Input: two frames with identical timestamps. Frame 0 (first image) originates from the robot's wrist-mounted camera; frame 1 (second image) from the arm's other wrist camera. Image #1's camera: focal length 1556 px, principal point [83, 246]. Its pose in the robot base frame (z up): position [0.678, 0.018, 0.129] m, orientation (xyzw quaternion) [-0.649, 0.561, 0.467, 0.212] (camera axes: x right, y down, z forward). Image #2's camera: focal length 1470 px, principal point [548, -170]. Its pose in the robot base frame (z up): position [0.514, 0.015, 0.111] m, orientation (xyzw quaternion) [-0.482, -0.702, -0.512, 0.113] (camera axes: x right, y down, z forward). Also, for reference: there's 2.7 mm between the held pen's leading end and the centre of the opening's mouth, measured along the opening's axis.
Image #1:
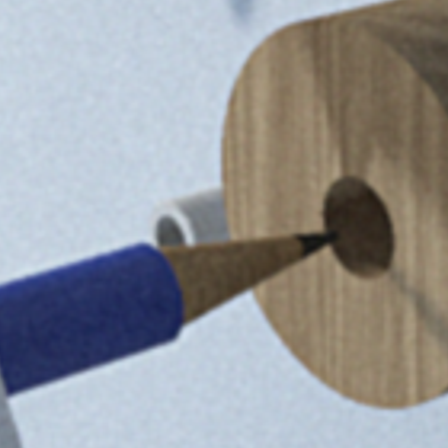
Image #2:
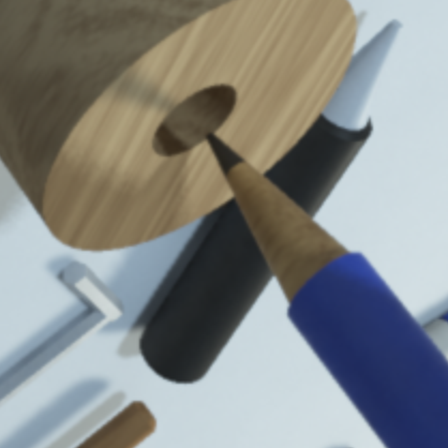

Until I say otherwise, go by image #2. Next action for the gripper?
It's lined up and straight, so slide it straight in.
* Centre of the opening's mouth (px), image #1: [357, 228]
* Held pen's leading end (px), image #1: [336, 235]
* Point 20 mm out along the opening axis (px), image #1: [202, 278]
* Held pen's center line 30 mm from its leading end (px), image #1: [92, 312]
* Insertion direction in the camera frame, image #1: [0.84, -0.25, 0.47]
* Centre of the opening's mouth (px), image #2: [195, 120]
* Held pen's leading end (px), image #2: [209, 135]
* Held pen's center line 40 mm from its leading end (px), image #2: [422, 410]
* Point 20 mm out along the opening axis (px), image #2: [294, 247]
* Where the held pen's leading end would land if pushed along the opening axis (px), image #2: [196, 119]
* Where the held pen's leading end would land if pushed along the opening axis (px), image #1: [356, 228]
